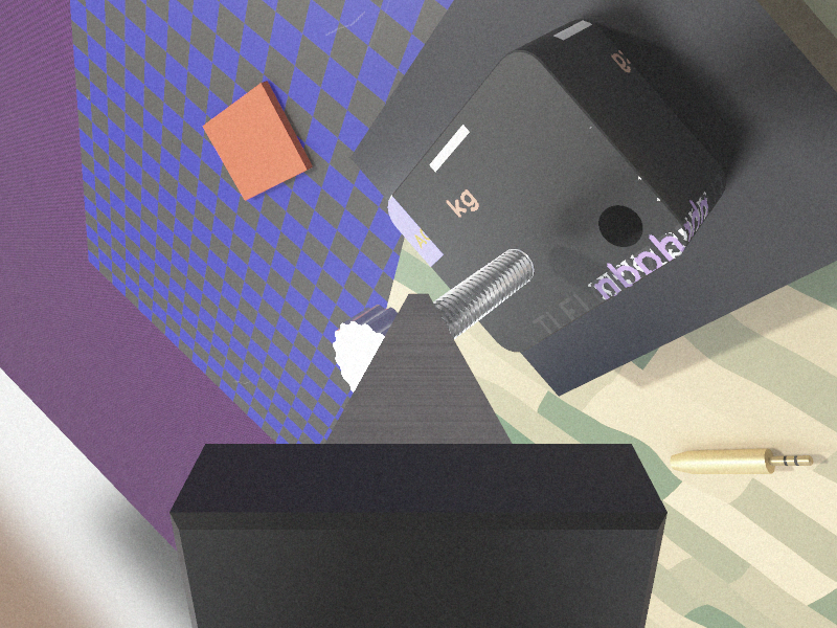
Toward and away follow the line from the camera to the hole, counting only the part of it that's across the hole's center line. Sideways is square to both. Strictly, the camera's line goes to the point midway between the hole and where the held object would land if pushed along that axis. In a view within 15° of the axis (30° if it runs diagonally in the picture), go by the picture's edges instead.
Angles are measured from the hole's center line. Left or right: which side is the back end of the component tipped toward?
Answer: Left
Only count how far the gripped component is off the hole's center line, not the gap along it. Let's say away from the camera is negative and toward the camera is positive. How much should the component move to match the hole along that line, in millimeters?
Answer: +22 mm
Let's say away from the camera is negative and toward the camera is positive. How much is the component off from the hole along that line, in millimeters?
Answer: -22 mm
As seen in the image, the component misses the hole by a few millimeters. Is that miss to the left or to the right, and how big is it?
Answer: To the left, 11 mm
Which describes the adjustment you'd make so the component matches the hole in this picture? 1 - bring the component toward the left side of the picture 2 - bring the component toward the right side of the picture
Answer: 2
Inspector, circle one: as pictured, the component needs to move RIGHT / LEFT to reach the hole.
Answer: Right
